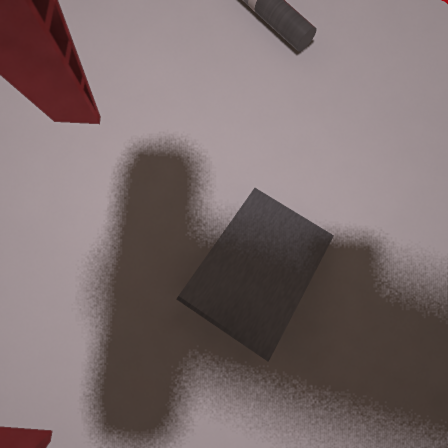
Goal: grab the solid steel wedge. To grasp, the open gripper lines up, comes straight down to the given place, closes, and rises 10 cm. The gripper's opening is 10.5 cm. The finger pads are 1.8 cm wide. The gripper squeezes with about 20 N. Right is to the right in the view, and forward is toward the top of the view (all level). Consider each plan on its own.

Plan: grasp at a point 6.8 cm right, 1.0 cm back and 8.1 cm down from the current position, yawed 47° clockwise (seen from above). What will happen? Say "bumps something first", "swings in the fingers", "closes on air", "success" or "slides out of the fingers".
bumps something first

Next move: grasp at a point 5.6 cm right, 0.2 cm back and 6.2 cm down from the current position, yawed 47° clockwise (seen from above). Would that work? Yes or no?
No
